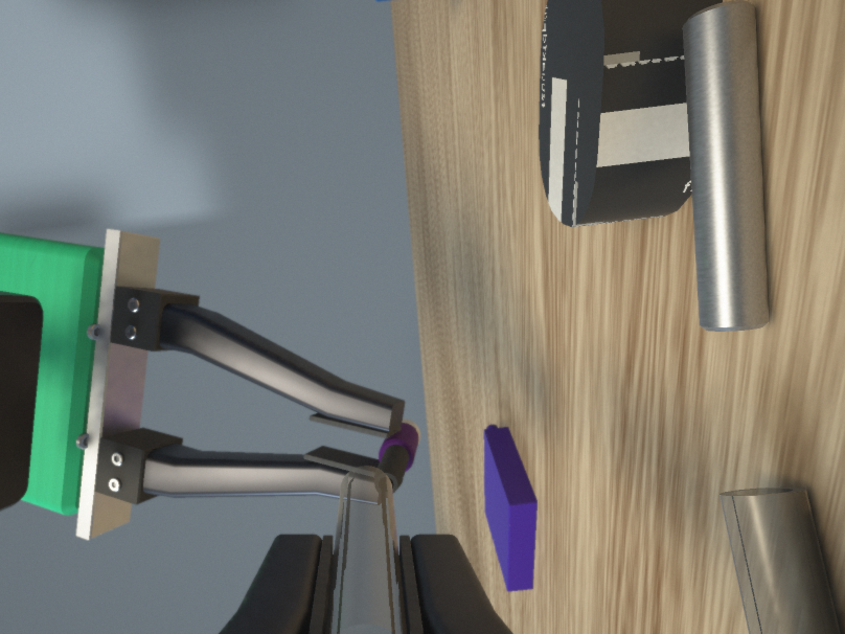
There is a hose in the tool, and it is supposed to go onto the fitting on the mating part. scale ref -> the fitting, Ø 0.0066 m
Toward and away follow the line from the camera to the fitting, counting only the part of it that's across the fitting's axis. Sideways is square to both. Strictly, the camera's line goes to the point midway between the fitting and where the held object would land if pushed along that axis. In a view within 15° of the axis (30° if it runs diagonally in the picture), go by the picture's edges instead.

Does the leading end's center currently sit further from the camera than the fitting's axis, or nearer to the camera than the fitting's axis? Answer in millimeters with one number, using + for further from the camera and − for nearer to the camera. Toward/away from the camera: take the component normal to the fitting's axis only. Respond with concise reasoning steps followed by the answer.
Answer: Leading end at [366, 489], fitting at [386, 484]
Gap along the axis ≈ 19.3 mm
Pushed straight on, it lands at [379, 462]
Its miss has a component of 17.5 px nearer to the camera
Scale that way ≈ 4.39 px/mm
Offset = 17.5 / 4.39 = 4.0 mm
Answer: -4.0
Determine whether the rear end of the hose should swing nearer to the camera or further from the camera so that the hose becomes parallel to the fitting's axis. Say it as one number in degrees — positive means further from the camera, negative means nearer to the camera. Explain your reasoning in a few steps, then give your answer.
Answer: Leading end at [366, 489]
30 mm back along its center line: [366, 578]
If it were straight, that would be at [335, 557]
The difference has a component of 8.4 px further from the camera
At about 6.79 px/mm, that's 8.4 / 6.79 = 1.2 mm
Its rear end leans asin(1.2 / 30) = 2° that way, so its leading end points nearer to the camera
Answer: -2
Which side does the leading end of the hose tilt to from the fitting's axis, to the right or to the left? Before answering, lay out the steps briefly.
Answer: Leading end at [366, 489]
30 mm back along its center line: [366, 578]
If it were straight, that would be at [335, 557]
The difference has a component of 36.9 px to the right
At about 7.23 px/mm, that's 36.9 / 7.23 = 5.1 mm
Its rear end leans asin(5.1 / 30) = 10° that way, so its leading end points to the left
Answer: Left
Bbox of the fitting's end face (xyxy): [374, 472, 397, 495]
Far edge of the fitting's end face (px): [381, 494]
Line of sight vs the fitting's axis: 19°
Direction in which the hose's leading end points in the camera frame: [0.00, -0.19, 0.98]
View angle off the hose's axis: 24°
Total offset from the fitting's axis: 5.2 mm
